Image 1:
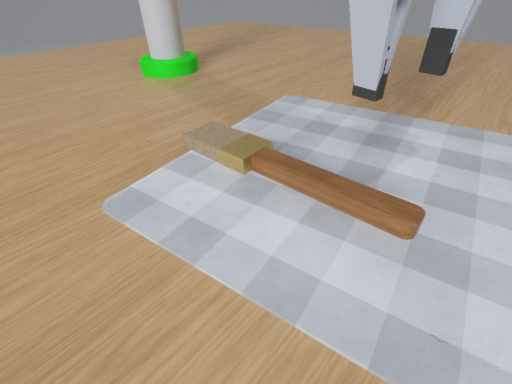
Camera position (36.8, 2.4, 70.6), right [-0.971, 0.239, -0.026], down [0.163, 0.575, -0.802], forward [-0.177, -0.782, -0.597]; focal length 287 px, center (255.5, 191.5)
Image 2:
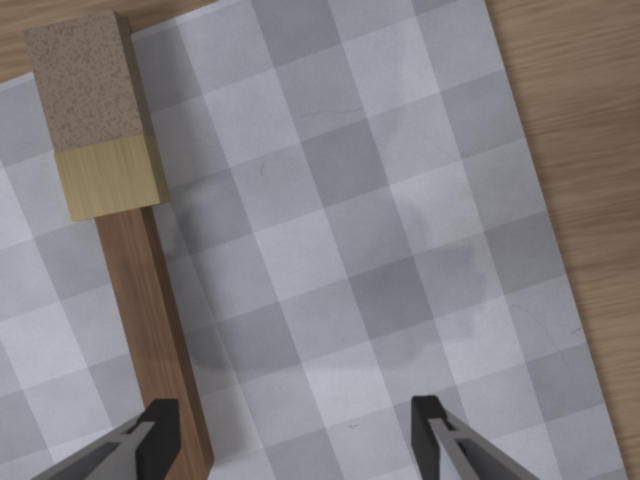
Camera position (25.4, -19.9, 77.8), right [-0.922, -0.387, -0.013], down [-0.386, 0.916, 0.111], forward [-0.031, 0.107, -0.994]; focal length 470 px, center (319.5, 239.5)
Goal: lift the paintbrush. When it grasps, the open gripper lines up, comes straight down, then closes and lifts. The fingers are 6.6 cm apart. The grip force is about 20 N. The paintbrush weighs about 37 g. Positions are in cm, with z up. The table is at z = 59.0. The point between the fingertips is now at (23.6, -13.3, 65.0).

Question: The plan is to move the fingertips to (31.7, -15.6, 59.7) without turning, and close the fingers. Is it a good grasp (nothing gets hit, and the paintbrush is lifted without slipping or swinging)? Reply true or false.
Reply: true

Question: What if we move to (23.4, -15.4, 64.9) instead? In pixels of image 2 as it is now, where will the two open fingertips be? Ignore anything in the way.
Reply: (216, 362) and (448, 359)

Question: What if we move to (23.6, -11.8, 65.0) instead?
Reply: (162, 469) and (389, 467)

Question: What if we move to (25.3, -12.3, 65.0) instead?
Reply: (115, 433) and (343, 431)

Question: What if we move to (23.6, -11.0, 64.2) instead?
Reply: (162, 476) and (374, 474)

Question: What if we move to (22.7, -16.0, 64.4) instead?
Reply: (248, 348) and (473, 345)

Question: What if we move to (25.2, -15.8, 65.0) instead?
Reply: (160, 325) and (395, 322)

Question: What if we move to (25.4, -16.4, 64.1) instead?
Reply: (171, 297) and (392, 294)

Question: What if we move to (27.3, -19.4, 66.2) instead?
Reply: (115, 178) and (384, 172)
